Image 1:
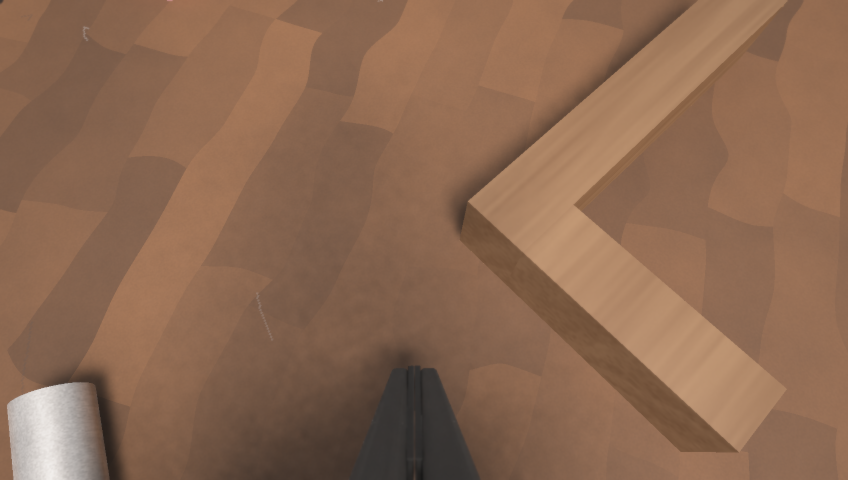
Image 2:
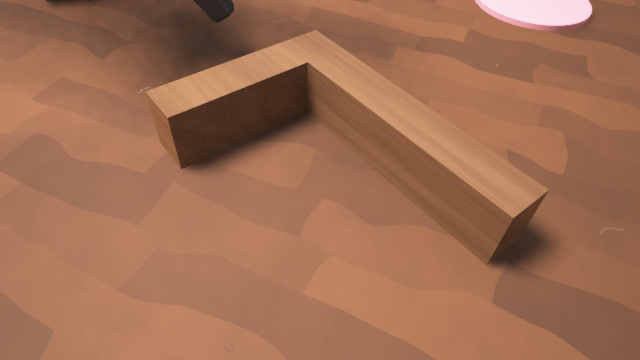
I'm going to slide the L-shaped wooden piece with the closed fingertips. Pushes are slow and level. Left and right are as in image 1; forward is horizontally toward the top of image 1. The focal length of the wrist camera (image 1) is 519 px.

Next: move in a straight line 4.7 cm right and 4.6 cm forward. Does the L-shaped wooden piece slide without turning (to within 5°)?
Yes.
